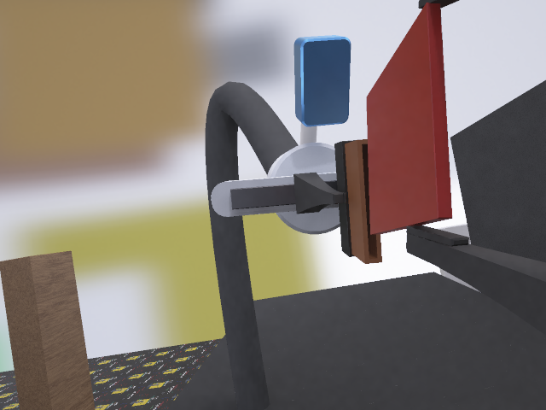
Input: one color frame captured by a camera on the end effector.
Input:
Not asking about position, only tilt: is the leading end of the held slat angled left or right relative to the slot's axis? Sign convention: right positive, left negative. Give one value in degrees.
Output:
2
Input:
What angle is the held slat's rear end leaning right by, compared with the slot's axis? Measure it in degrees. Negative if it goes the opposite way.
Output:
-2
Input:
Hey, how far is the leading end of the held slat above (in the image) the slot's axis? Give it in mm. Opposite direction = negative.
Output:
16
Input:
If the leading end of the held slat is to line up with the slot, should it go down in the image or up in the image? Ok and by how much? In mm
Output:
16 mm down
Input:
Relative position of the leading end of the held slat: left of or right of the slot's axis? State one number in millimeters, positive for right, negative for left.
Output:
-9
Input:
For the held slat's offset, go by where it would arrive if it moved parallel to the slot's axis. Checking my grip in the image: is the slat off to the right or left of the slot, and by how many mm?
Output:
Left, 9 mm
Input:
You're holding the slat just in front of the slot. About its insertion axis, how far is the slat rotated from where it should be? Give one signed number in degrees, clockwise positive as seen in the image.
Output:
+5°
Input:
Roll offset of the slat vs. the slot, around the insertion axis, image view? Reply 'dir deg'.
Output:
cw 5
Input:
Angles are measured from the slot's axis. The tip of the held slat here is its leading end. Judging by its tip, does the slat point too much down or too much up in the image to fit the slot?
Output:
down
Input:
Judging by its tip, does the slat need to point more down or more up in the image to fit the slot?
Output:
up
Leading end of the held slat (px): (372, 164)
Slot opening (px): (369, 201)
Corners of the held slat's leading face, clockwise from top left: (366, 97), (375, 97), (379, 234), (370, 234)
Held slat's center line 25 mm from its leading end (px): (393, 146)
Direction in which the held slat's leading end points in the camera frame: [-0.03, 0.13, 0.99]
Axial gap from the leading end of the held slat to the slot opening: 33 mm
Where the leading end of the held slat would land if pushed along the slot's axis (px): (351, 166)
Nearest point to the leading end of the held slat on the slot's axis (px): (394, 207)
